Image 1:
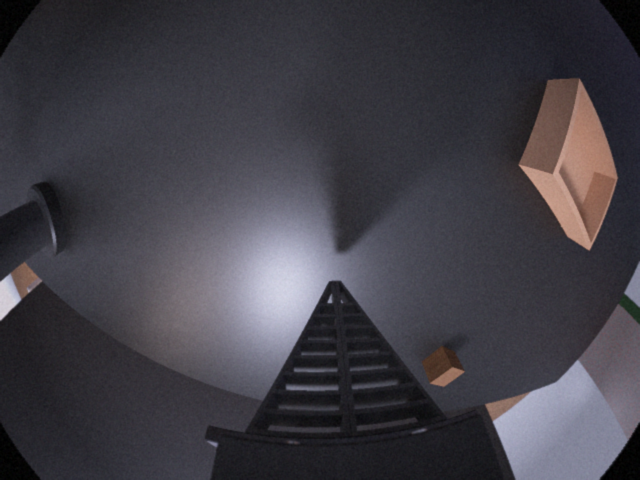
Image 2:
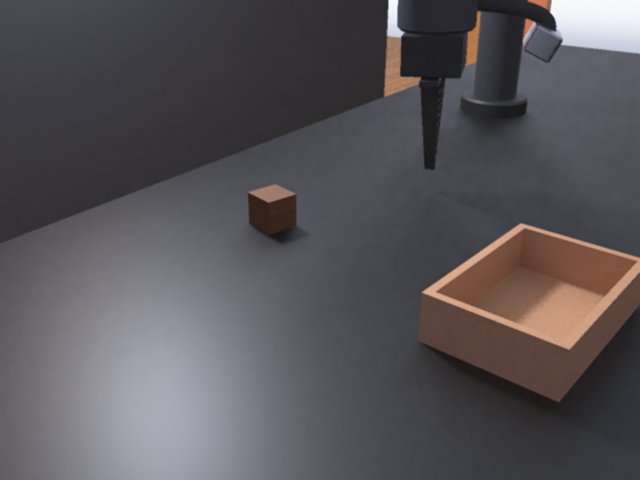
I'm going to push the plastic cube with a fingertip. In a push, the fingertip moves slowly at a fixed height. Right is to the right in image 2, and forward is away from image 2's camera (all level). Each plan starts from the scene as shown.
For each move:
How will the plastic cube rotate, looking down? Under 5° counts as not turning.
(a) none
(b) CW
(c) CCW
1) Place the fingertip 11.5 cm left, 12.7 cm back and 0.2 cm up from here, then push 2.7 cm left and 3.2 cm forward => a
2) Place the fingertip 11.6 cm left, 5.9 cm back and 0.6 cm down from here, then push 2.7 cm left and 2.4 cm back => a
